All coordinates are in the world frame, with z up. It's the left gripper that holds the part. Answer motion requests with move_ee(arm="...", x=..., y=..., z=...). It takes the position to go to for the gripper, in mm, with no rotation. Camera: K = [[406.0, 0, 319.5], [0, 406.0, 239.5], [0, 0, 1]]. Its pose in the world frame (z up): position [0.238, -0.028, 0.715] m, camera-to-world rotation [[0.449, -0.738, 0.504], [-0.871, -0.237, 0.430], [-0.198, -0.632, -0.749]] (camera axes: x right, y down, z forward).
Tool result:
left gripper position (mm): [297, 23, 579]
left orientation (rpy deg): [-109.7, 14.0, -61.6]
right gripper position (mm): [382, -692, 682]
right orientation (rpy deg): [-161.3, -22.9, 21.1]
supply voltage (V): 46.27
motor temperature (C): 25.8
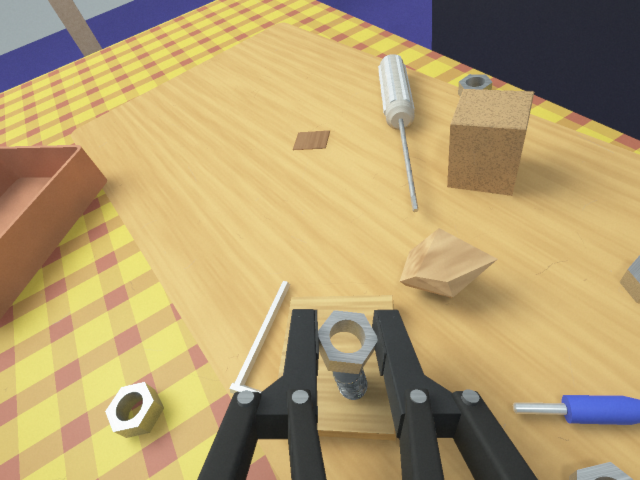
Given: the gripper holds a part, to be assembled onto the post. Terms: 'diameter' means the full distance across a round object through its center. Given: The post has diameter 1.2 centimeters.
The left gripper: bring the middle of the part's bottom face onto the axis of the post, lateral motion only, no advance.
move_ee(arm="left", x=291, y=20, z=579)
